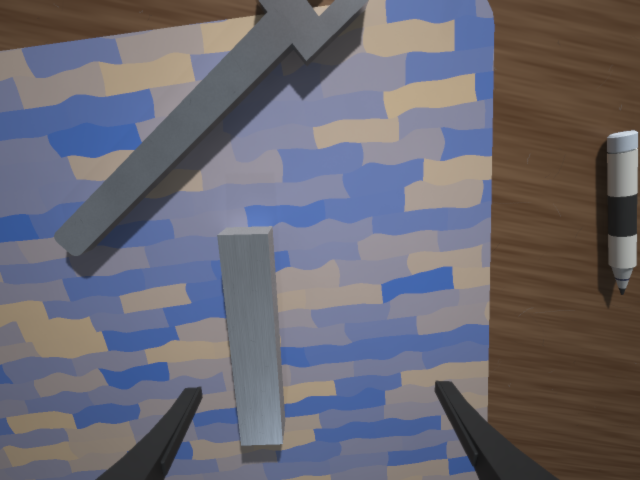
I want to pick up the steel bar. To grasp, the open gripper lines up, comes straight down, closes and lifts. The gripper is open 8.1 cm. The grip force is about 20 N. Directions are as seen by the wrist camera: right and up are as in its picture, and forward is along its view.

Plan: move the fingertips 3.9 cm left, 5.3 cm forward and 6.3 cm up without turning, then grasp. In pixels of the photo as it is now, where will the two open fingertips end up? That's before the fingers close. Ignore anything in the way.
(166, 219) and (322, 216)

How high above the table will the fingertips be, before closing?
0.8 cm

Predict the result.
The fingers miss it, and close on air.

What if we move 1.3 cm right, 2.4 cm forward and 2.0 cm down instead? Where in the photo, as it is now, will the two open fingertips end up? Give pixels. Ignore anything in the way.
(254, 411) and (444, 406)

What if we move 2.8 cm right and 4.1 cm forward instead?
(292, 349) and (460, 345)
